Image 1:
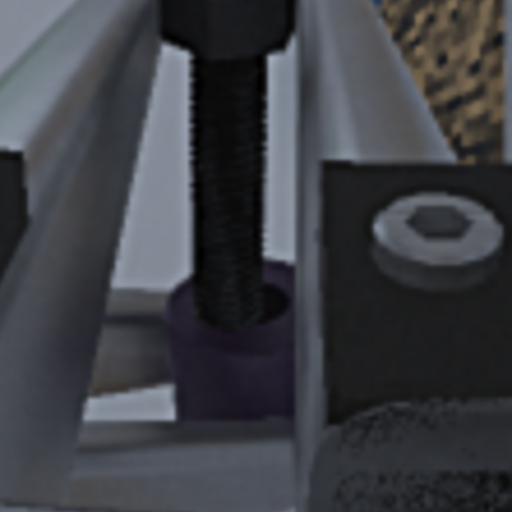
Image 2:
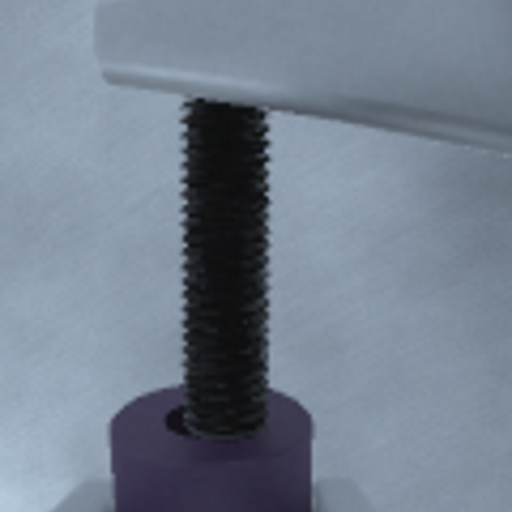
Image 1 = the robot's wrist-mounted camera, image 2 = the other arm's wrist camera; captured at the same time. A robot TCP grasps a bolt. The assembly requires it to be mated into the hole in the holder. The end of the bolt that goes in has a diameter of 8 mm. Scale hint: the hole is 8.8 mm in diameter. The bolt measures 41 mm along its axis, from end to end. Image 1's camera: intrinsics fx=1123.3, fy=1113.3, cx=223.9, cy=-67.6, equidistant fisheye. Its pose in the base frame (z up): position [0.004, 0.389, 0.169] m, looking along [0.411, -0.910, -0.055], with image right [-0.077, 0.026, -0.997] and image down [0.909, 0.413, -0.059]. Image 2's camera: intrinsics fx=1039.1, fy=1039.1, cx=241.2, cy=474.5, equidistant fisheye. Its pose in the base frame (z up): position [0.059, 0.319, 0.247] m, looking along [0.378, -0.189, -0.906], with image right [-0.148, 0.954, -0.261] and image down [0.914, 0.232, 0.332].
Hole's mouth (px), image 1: (250, 302)
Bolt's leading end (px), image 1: (227, 311)
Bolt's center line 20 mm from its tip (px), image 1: (228, 156)
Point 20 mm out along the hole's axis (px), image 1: (241, 149)
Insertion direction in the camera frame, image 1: [0.05, 0.96, 0.29]
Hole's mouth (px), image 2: (210, 418)
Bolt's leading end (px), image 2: (226, 426)
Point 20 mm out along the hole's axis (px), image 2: (203, 212)
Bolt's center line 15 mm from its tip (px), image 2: (225, 267)
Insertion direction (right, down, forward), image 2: [0.02, 0.89, 0.46]
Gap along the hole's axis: 0.7 mm
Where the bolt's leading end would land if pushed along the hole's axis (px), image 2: (226, 432)
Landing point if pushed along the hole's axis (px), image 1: (227, 316)

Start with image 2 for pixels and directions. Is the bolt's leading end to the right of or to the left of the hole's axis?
Right

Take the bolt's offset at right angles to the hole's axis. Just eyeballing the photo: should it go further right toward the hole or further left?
It should go further left.

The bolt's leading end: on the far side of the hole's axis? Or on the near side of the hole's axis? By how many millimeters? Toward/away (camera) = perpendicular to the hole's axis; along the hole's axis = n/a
Near side, 3.2 mm

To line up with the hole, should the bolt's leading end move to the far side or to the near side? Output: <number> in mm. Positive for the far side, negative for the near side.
3.2

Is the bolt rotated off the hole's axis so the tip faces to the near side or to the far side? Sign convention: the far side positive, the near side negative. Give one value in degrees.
-3

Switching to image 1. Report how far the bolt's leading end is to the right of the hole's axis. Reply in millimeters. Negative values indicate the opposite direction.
-2.6
